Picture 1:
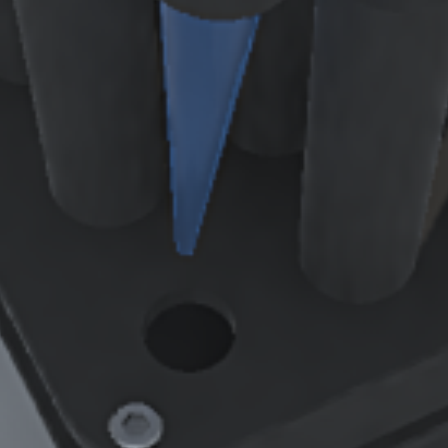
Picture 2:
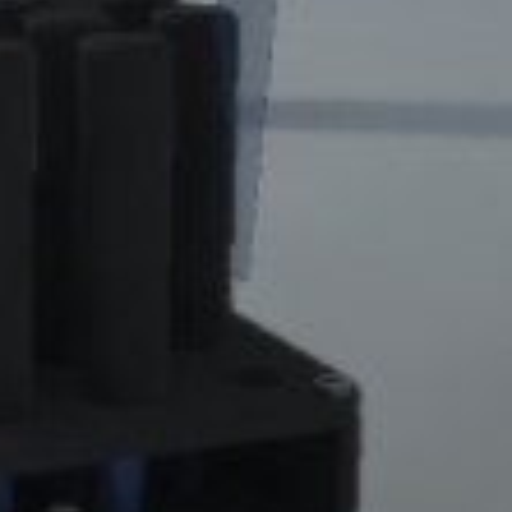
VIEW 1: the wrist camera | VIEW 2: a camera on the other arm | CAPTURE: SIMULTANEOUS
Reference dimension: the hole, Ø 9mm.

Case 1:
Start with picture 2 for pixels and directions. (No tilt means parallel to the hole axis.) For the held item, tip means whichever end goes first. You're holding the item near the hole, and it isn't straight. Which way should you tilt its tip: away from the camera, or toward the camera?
away

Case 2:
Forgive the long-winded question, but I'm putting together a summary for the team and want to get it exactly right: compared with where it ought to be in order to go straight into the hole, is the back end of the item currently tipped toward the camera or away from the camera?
Away

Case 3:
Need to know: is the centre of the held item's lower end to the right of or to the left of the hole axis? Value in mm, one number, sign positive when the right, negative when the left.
-1.3

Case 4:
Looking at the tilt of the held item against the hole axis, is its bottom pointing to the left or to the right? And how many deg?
1° right
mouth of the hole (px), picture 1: (189, 329)
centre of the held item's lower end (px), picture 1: (184, 247)
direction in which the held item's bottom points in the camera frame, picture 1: [-0.10, 0.33, 0.94]
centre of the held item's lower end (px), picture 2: (242, 279)
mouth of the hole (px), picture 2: (249, 378)
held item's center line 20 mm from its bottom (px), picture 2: (245, 125)
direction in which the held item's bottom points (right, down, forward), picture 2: [-0.02, 0.98, 0.18]
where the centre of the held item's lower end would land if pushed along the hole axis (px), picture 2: (239, 378)
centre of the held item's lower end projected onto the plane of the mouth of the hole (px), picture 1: (188, 318)
